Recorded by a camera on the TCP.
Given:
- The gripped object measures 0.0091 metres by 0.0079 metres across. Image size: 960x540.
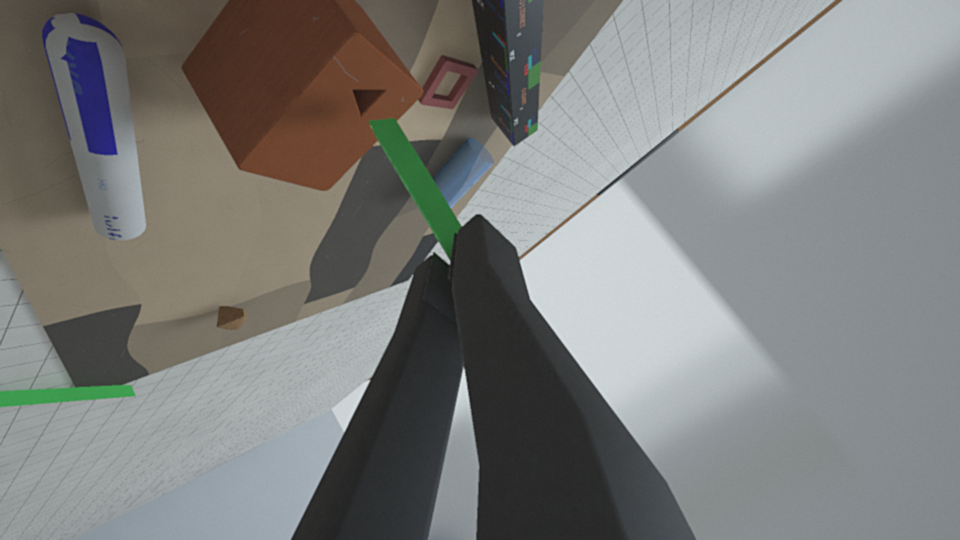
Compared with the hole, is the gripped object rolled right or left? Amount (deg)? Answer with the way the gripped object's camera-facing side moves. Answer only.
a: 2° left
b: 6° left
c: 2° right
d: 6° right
b
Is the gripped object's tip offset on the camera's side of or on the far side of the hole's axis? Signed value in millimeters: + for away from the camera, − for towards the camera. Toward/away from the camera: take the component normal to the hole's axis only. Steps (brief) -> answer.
Tip at [379, 125], hole at [366, 99]
Gap along the axis ≈ 7.4 mm
Pushed straight in, it lands at [367, 108]
Its miss has a component of 8.3 px away from the camera
Scale that way ≈ 2.3 px/mm
Offset = 8.3 / 2.3 = 3.6 mm
So: 3.6
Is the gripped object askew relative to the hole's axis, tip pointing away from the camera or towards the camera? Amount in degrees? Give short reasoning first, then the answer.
If it were straight, the gripped object would be seen about 54° from end-on
It's seen about 55° from end-on
Its tail end leans 55 - 54 = 1° away from the camera, so its tip points towards the camera
So: towards, 1°
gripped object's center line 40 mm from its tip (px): [444, 231]
